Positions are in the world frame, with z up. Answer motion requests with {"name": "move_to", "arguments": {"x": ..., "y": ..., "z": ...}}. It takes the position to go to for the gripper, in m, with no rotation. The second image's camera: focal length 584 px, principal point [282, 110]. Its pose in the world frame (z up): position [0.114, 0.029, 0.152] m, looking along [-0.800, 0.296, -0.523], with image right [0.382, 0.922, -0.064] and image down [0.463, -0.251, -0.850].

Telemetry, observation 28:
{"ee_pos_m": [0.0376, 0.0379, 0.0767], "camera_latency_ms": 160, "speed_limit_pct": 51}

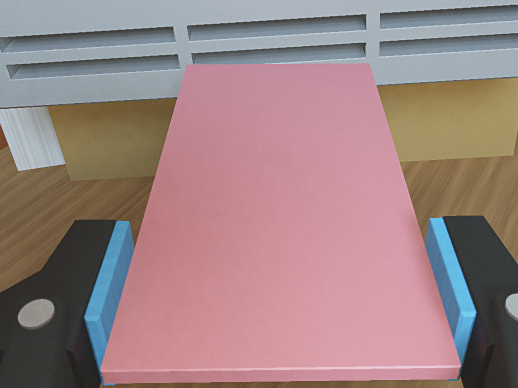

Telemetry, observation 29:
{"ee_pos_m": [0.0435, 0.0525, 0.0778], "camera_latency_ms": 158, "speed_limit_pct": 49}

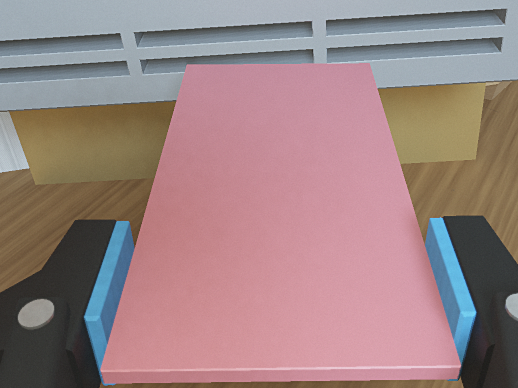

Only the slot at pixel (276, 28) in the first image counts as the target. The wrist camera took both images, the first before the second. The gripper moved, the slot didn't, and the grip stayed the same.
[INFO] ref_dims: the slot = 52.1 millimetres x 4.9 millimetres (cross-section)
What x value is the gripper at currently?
0.0435 m

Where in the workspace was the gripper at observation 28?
[0.0376, 0.0379, 0.0767]

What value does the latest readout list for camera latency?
158 ms

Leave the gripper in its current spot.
{"name": "move_to", "arguments": {"x": 0.0435, "y": 0.0525, "z": 0.0778}}
